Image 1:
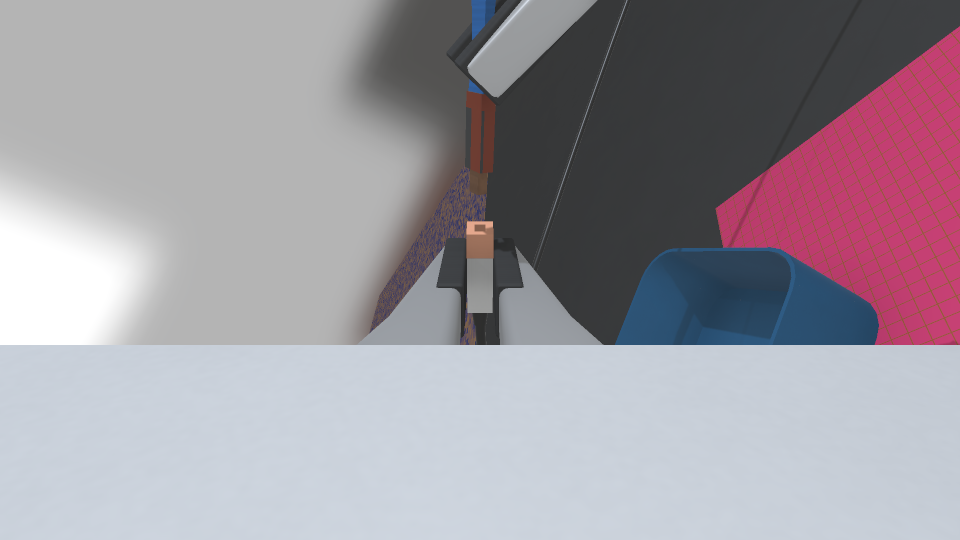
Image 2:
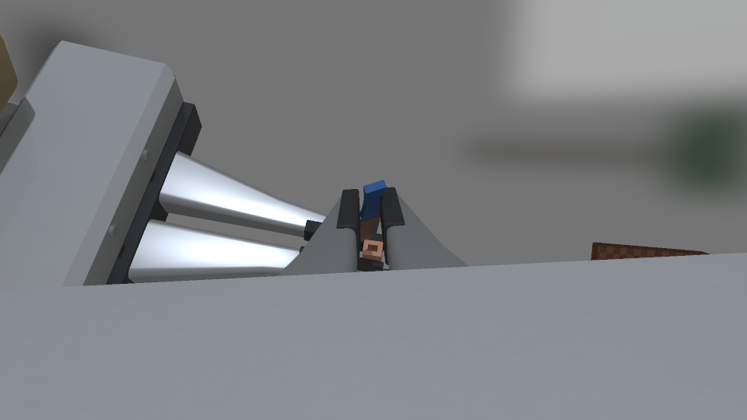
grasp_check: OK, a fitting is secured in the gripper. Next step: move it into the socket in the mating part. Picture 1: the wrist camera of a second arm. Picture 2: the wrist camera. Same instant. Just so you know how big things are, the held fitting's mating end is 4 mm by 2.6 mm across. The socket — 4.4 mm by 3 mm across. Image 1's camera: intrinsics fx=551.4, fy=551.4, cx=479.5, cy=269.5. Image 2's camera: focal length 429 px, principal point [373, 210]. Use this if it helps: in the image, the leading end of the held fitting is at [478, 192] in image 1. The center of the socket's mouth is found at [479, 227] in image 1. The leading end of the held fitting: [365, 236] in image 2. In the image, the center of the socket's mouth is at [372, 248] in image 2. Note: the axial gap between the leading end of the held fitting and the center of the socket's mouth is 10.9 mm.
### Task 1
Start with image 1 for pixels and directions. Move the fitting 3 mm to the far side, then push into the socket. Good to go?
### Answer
No. Swing the fitting's rear end 5 degrees to the near side, pivoting on its tip. Twist it 29 degrees clockwise, as seen from its rear end. Then make that move, and guide it straight in.

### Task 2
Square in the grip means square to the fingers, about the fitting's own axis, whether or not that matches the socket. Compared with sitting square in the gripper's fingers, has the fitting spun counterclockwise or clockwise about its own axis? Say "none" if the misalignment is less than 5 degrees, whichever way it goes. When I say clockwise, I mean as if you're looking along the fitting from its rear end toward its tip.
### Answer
counterclockwise

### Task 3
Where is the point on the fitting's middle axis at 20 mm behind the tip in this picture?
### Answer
[480, 109]

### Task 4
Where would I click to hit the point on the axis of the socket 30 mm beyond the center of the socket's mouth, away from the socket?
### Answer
[479, 111]

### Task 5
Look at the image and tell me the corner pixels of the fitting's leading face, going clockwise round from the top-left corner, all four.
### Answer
[469, 191], [478, 190], [486, 194], [477, 195]

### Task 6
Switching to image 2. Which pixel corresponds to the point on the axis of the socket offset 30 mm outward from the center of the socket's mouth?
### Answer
[373, 219]

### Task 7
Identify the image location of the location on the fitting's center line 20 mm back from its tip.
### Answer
[369, 218]

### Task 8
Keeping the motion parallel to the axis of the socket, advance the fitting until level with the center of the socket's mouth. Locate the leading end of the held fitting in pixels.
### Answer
[365, 246]

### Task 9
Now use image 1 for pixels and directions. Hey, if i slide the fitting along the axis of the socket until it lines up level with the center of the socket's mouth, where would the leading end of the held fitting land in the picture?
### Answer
[478, 232]

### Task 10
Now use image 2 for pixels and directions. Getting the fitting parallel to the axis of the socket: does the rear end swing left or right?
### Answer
left

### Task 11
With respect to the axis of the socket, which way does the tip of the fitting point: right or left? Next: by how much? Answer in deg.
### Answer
left, 4 degrees

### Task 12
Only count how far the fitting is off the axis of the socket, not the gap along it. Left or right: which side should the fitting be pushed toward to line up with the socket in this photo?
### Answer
right

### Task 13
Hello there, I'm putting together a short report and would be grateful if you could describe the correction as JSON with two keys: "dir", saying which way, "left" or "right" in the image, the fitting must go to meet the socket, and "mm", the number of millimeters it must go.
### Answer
{"dir": "right", "mm": 3}
